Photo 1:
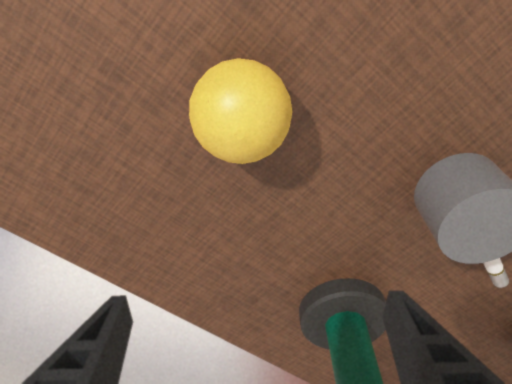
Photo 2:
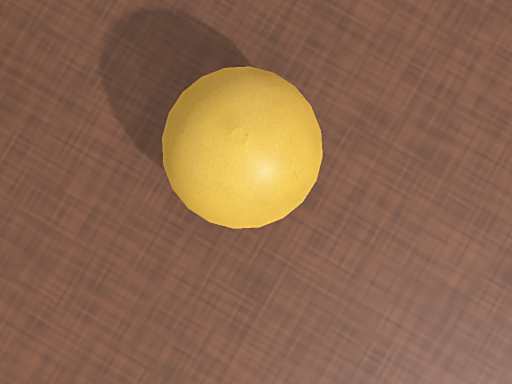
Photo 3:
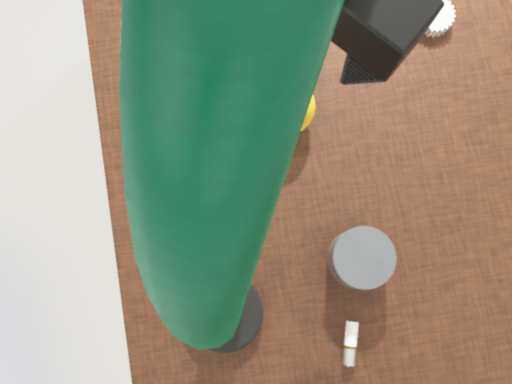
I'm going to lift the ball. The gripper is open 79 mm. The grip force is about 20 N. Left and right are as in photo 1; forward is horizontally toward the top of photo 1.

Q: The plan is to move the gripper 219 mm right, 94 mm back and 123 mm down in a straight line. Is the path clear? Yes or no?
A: Yes
